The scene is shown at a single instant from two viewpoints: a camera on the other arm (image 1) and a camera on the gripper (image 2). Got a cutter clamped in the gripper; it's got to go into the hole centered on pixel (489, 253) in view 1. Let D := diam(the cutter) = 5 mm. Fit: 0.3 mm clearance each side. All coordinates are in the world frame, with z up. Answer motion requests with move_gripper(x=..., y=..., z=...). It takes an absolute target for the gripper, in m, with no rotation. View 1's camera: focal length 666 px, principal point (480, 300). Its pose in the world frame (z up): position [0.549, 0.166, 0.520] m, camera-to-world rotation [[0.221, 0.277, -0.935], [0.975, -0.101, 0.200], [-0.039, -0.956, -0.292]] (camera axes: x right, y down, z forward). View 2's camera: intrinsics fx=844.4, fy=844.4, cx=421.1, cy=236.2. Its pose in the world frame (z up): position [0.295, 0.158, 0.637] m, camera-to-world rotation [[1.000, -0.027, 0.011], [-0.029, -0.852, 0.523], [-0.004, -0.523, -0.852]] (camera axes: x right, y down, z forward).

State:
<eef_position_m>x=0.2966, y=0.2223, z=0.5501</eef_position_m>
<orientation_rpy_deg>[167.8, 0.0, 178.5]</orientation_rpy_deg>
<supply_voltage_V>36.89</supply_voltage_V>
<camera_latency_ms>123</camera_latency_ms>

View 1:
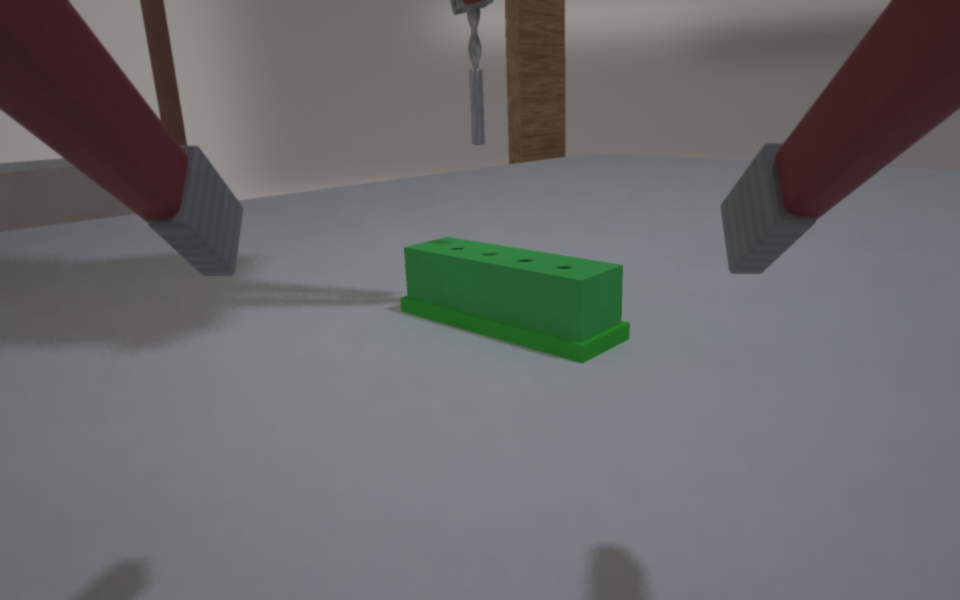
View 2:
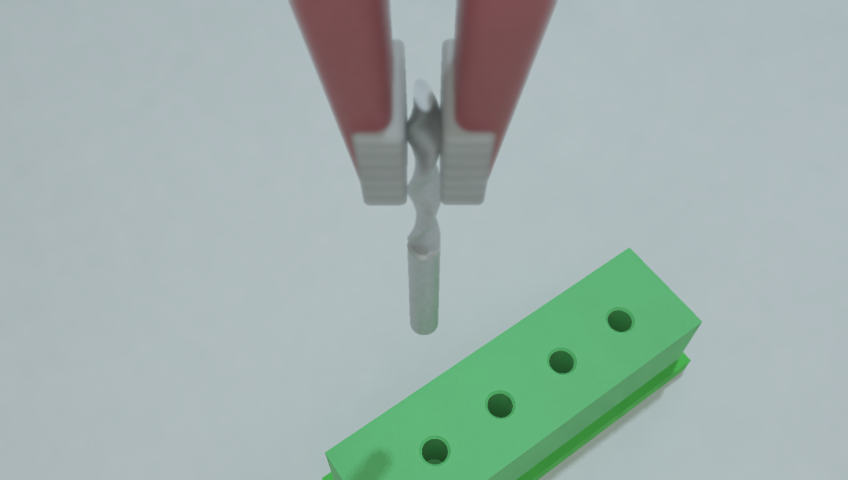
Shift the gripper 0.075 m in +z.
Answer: move_gripper(x=0.2966, y=0.2223, z=0.6251)
